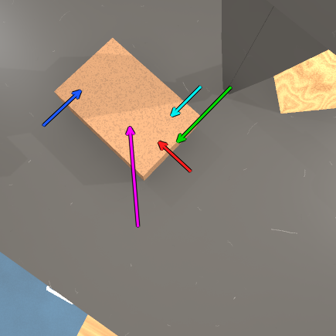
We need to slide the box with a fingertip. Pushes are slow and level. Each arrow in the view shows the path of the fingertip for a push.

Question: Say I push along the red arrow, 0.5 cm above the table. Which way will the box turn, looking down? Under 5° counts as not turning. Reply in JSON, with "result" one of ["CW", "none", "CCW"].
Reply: {"result": "none"}
